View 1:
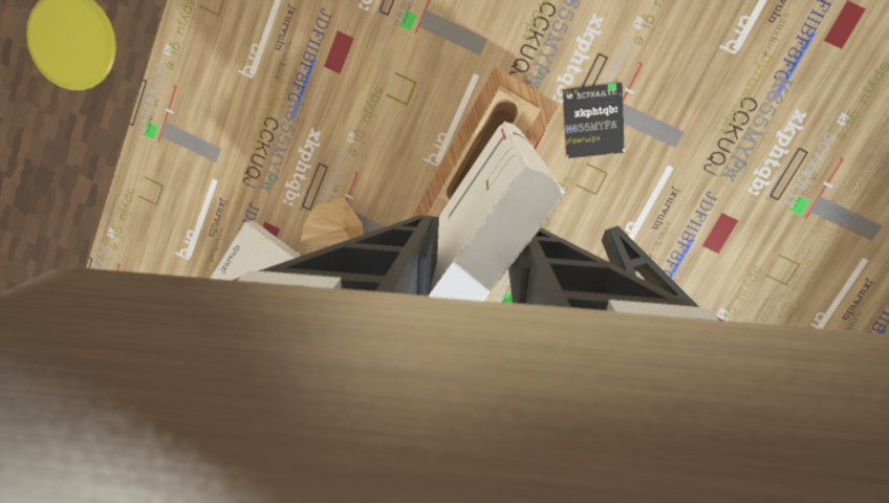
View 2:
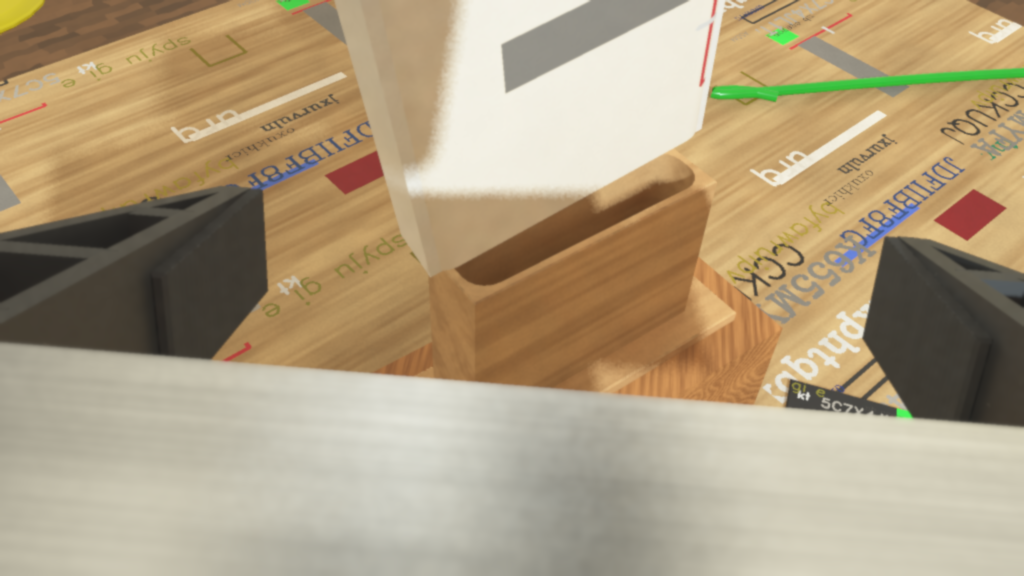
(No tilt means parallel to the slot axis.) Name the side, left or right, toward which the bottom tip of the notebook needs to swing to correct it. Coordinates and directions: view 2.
left
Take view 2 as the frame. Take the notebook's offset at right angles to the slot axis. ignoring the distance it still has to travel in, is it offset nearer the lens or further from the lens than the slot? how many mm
nearer the lens, 15.2 mm
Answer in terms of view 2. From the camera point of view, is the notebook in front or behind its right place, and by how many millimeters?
In front, 15.2 mm
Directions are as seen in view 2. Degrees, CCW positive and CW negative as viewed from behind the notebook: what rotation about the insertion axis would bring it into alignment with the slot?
4°
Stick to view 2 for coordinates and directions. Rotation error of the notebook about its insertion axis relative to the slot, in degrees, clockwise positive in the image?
+4
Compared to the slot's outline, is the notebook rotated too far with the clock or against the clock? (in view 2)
with
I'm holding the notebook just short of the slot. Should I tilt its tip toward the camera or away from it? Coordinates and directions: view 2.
Toward the camera.
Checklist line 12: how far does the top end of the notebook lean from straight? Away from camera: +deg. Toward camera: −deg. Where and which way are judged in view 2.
-13°
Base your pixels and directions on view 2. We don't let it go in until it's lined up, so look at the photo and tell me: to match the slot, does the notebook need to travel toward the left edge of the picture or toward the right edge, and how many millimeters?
Toward the right edge, 5.6 mm
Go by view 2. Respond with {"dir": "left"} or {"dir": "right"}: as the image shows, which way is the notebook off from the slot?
{"dir": "left"}
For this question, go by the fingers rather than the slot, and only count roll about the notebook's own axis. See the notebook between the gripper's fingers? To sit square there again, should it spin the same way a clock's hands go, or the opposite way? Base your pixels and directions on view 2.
It should spin the opposite way to a clock's hands, by 30°.
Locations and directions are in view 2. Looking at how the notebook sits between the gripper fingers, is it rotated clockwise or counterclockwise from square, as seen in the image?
Clockwise
